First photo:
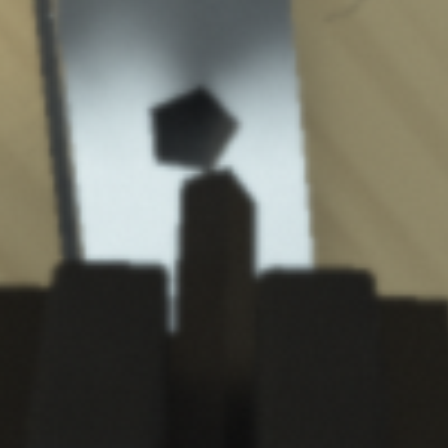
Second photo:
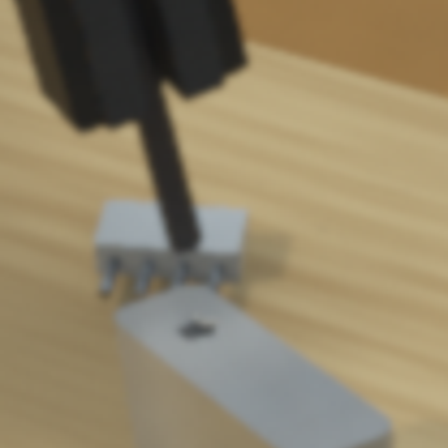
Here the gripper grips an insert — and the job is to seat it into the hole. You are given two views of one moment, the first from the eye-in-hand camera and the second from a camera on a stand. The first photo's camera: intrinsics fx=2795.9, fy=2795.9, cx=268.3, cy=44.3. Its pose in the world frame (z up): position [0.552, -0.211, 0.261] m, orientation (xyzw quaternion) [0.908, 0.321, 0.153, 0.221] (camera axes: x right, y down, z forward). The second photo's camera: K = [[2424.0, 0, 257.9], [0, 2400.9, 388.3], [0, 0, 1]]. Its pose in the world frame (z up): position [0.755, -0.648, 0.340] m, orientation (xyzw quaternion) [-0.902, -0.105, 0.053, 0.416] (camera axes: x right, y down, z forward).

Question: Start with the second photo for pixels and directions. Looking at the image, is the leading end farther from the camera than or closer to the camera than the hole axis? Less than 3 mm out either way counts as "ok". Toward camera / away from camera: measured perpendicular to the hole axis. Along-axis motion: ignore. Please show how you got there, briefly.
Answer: The second photo: leading end at (186, 245), hole at (197, 328)
The first photo: leading end at (215, 203), hole at (192, 131)
Let g be the gap along the axis, d the offset away from the second photo's camera, and s the offset to the right in the second photo
s ≈ 0.2 mm
In the second photo it looks 16.1 mm out along the axis: 0.88 g + 0.47 d = 16.1
In the first photo it looks 6.4 mm out along the axis: 0.35 g - 0.77 d + 0.53 s = 6.4
Solving: g = 18.2 mm, d = 0.1 mm
So: ok
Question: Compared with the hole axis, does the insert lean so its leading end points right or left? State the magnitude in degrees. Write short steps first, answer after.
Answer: Leading end at (186, 245)
30 mm back along its center line: (150, 108)
If it were straight, that would be at (164, 99)
The difference has a component of 15.8 px left
At about 5.49 px/mm, that's 15.8 / 5.49 = 2.9 mm
Its tail end leans asin(2.9 / 30) = 6° that way, so its leading end points right
So: 6° right
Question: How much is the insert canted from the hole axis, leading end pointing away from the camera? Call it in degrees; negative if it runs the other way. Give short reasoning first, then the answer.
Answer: If it were straight, the insert would be seen about 64° from end-on
It's seen about 60° from end-on
Its tail end leans 64 - 60 = 4° closer to the camera, so its leading end points farther from the camera
So: 4
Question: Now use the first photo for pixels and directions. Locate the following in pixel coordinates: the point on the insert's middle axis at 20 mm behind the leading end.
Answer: (211, 305)
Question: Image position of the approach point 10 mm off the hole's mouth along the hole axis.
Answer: (203, 169)
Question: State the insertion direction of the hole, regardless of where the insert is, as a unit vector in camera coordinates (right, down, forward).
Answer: [-0.12, -0.31, 0.94]
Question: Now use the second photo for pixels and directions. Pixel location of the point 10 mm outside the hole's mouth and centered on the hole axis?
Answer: (191, 283)
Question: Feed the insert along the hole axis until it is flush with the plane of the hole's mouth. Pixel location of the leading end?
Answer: (198, 328)
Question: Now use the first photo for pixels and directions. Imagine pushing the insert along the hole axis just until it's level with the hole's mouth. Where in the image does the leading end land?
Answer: (194, 131)
